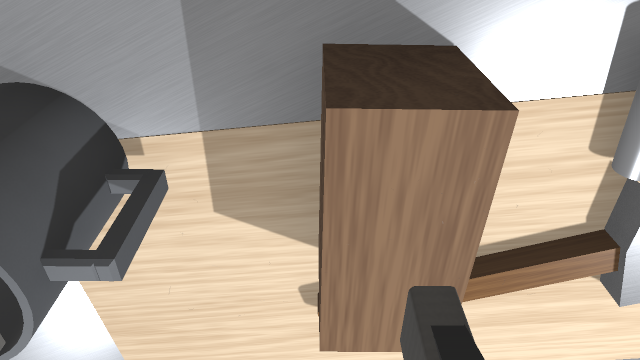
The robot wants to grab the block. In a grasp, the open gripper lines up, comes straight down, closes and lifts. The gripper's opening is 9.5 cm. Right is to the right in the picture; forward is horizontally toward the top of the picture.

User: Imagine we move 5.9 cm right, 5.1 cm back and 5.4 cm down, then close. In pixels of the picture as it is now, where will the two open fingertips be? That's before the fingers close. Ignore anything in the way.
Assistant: (277, 288) and (512, 288)

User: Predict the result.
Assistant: The fingers miss it, and close on air.

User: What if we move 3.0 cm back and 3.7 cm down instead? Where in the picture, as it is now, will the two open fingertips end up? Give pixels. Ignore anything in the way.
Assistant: (98, 286) and (375, 285)

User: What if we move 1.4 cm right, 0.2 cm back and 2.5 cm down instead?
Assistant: (98, 249) and (435, 249)

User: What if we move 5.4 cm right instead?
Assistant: (224, 314) and (632, 313)
